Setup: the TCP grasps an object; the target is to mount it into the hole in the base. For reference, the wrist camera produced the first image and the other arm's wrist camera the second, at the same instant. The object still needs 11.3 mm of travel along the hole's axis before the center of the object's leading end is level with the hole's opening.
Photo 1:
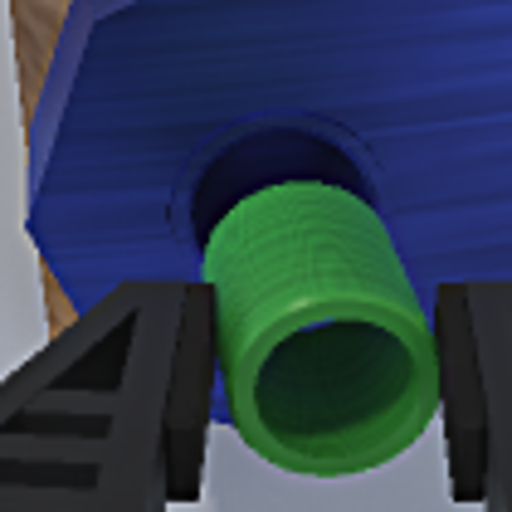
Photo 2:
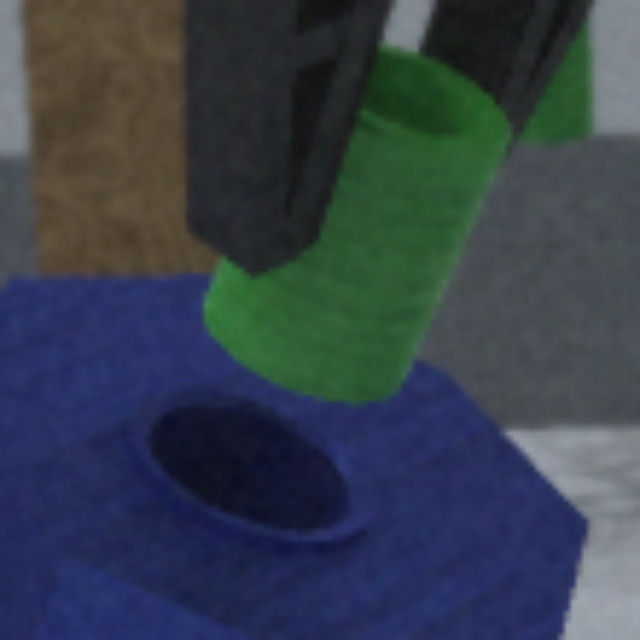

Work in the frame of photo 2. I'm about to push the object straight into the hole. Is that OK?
Yes. It's lined up and straight, so push it straight in.
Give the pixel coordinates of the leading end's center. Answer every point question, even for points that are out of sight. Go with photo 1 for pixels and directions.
(298,268)
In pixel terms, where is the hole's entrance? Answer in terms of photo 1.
(282,216)
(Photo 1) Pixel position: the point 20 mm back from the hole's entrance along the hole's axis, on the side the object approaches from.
(312,312)
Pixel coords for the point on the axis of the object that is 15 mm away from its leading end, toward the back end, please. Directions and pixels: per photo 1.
(323,348)
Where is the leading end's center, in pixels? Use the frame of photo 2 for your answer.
(304,340)
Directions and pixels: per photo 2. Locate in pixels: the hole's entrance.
(253,460)
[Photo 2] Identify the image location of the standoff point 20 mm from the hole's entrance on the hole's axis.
(343,243)
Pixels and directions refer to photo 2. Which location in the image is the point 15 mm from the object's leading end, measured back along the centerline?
(374,172)
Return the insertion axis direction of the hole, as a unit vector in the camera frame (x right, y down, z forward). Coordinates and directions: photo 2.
[-0.28, 0.83, 0.47]
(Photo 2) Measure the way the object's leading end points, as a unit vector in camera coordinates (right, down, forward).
[-0.28, 0.83, 0.48]
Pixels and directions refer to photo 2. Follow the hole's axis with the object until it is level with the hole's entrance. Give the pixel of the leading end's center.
(253,460)
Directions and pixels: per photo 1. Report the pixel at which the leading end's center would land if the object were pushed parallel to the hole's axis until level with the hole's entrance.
(282,216)
